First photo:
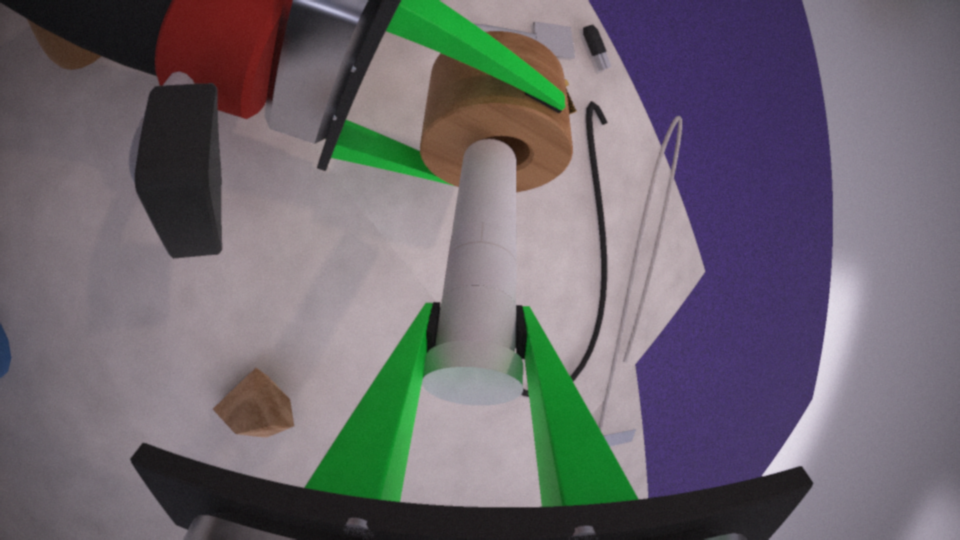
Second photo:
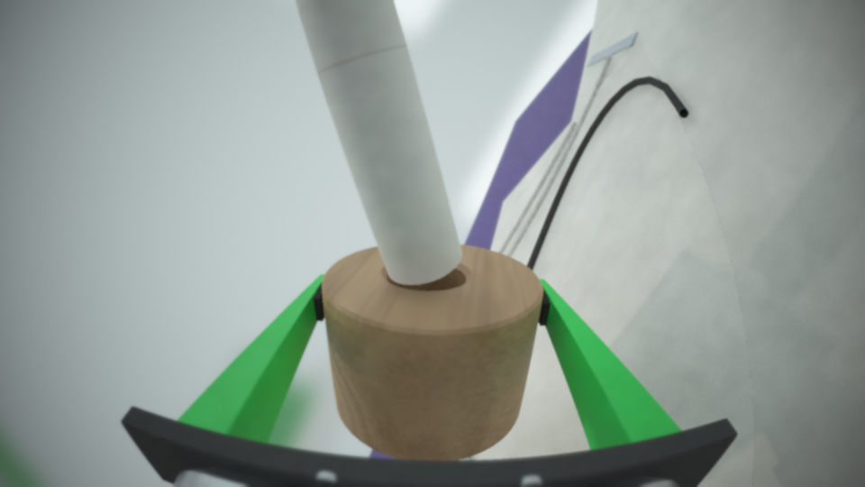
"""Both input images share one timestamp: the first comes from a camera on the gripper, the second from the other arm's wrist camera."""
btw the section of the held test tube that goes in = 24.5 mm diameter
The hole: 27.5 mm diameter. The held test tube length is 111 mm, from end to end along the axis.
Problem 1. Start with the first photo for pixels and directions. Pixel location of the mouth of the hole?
(501, 155)
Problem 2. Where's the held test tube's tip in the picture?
(489, 160)
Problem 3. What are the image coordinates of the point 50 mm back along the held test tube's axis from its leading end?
(483, 236)
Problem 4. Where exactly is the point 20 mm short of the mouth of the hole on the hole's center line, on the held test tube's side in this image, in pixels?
(501, 190)
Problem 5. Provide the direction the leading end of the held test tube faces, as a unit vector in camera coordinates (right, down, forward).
[0.06, -0.77, 0.64]
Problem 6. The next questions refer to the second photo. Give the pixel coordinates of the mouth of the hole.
(426, 271)
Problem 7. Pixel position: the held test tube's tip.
(425, 263)
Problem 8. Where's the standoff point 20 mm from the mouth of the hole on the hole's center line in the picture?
(428, 214)
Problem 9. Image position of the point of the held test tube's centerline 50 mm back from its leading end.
(377, 109)
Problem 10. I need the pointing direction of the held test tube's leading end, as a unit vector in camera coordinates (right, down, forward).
[0.25, 0.85, 0.46]
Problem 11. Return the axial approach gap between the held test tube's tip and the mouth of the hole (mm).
5.5 mm
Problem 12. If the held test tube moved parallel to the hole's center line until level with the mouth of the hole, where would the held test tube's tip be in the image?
(424, 279)
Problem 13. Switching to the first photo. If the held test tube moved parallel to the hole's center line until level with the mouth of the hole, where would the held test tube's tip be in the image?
(489, 150)
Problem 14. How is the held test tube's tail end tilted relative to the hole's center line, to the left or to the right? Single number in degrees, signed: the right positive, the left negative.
-1
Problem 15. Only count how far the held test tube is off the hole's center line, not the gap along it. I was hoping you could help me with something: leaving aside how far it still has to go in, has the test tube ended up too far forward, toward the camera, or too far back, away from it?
forward
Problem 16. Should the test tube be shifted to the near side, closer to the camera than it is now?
No
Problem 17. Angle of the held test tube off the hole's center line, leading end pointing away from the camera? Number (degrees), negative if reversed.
+20
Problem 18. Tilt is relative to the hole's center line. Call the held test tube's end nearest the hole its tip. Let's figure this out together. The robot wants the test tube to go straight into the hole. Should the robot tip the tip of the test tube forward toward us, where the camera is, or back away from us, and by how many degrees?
Forward toward us, 20 degrees.
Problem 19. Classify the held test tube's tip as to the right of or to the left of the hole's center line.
Left
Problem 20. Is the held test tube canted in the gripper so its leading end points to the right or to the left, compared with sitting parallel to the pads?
Right
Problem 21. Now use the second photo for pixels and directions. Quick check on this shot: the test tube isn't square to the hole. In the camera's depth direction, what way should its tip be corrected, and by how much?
Toward the camera, 11°
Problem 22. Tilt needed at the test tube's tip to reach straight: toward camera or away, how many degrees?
Toward, 11°
